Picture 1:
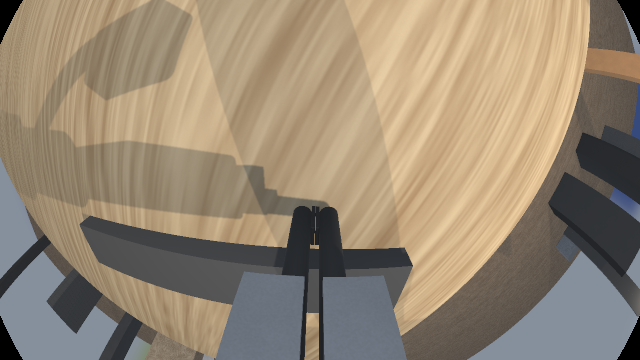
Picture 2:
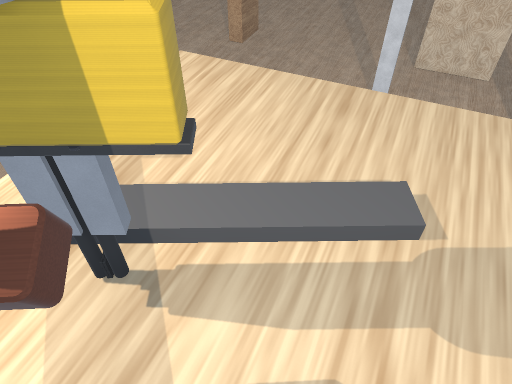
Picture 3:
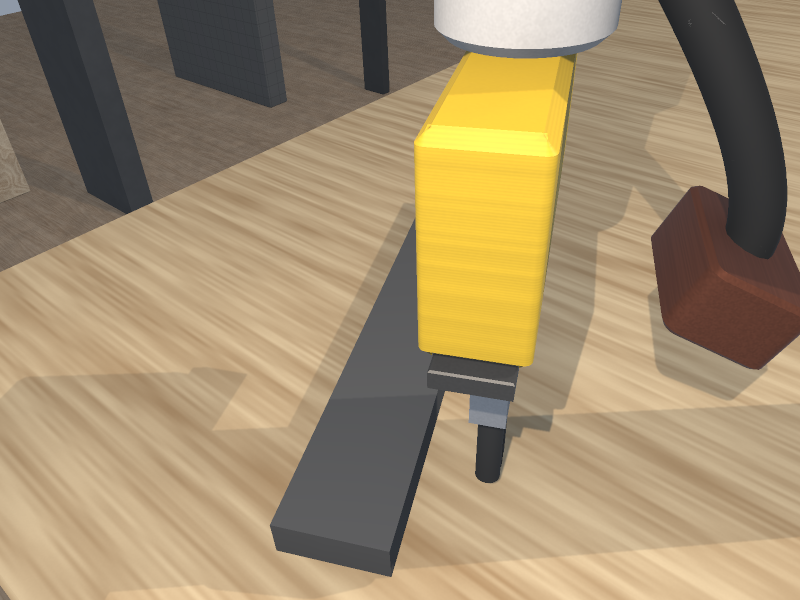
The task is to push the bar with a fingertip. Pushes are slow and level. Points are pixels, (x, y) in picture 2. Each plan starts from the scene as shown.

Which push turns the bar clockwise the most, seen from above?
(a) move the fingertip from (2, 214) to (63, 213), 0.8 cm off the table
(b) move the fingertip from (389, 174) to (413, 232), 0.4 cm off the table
(b)
